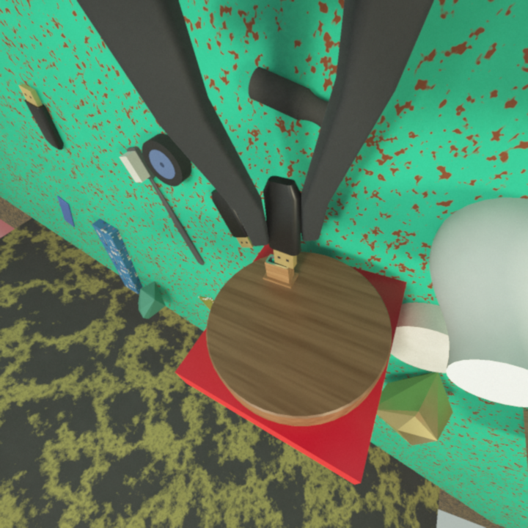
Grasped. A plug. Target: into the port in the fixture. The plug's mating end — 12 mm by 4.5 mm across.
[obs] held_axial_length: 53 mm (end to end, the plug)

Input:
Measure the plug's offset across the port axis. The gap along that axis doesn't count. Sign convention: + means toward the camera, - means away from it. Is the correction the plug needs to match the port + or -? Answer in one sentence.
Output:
The correction is -.
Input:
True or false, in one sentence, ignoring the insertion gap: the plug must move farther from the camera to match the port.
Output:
True, it must move farther from the camera.
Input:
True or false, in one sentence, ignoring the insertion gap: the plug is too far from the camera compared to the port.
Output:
False, it is not too far from the camera.
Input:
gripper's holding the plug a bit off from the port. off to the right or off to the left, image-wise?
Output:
to the right
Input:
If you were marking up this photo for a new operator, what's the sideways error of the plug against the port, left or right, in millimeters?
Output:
Right, 3.7 mm
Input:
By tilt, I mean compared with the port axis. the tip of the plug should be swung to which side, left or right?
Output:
right
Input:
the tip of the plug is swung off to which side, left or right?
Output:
left
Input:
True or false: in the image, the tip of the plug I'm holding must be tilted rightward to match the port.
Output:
True
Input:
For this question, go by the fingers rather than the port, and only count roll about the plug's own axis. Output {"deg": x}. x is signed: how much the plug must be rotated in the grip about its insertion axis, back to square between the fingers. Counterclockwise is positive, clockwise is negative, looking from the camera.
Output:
{"deg": 32}
